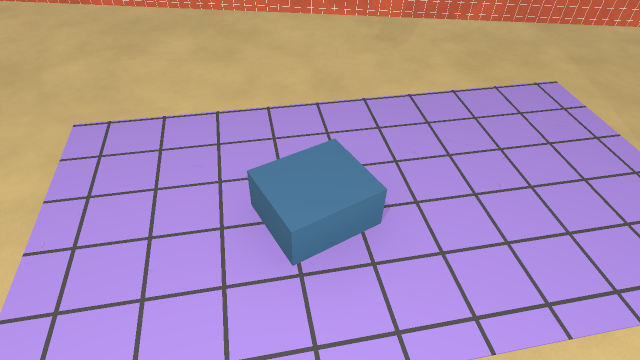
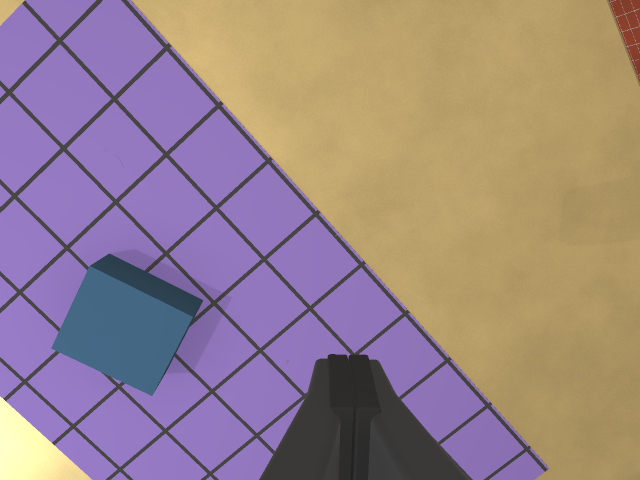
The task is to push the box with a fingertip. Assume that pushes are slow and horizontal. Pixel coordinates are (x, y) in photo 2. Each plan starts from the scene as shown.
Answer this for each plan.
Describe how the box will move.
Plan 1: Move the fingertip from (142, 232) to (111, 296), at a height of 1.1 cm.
It slides, and turns counterclockwise by about 30° (seen from above).
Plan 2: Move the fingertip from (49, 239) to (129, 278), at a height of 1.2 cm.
It slides, and turns clockwise by about 30° (seen from above).
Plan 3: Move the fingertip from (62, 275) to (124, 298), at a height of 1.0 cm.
It slides, and turns clockwise by about 10° (seen from above).
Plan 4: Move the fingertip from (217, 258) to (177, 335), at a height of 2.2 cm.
It slides, and turns clockwise by about 30° (seen from above).
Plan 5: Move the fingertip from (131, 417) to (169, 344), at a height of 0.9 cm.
It slides, and turns counterclockwise by about 40° (seen from above).
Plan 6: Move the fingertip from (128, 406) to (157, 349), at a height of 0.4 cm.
It slides, and turns counterclockwise by about 30° (seen from above).
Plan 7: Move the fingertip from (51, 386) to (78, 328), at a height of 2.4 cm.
It slides, and turns clockwise by about 30° (seen from above).
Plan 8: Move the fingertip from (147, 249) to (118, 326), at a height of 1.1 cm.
It slides, and turns counterclockwise by about 35° (seen from above).
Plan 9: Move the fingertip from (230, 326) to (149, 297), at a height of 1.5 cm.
It slides, and turns counterclockwise by about 35° (seen from above).
